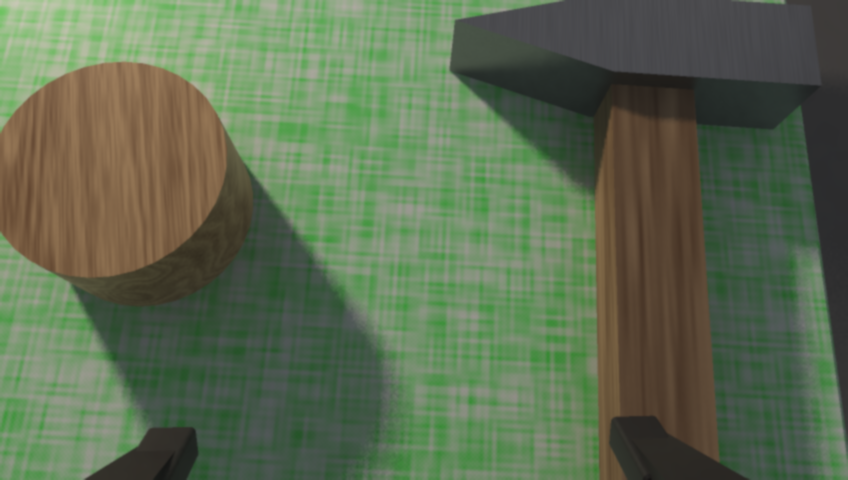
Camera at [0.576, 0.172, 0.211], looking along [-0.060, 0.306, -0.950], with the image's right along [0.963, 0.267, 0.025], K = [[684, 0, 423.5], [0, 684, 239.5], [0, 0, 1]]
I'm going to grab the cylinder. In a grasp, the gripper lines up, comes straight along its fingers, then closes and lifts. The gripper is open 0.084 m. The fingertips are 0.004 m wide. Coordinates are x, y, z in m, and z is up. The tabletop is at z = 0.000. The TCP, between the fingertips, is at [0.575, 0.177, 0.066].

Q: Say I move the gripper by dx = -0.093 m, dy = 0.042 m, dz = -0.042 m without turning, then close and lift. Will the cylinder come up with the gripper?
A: Yes

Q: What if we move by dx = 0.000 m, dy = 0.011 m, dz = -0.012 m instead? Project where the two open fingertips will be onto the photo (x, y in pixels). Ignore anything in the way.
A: [230, 395] and [603, 386]

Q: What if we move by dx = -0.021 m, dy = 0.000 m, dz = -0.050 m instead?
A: [178, 424] and [484, 417]

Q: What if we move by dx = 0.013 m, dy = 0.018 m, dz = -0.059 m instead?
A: [320, 398] and [606, 392]
